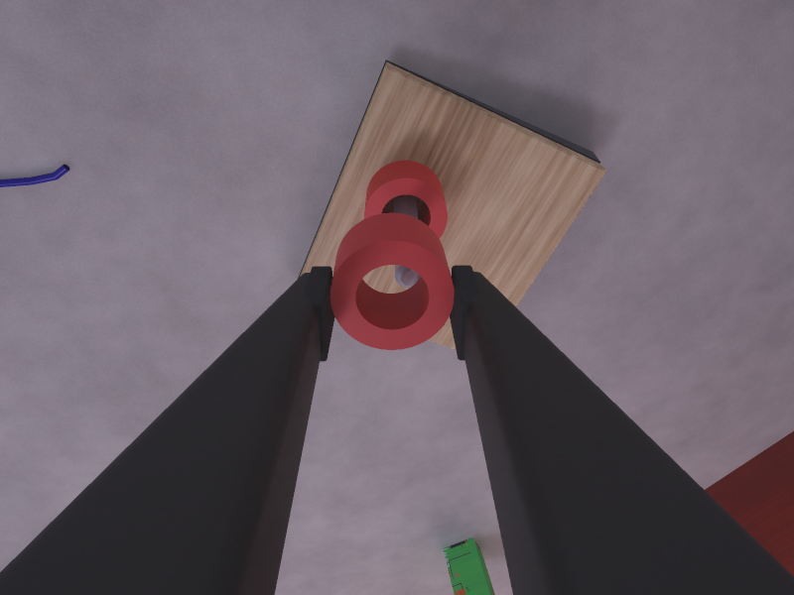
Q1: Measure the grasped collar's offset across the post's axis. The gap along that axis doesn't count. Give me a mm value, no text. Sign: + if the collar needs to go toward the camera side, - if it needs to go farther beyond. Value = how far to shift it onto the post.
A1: -9.5
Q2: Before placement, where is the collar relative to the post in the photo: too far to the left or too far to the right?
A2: It's too far to the left.
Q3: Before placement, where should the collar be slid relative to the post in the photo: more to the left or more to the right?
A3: It should be slid more to the right.
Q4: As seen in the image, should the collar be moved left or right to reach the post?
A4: Right
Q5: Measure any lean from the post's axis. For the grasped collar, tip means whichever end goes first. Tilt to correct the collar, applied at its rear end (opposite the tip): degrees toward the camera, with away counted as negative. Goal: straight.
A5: -4°
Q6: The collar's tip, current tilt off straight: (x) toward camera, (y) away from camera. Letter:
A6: y
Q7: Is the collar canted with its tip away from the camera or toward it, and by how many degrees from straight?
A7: Tip away from the camera, 4°
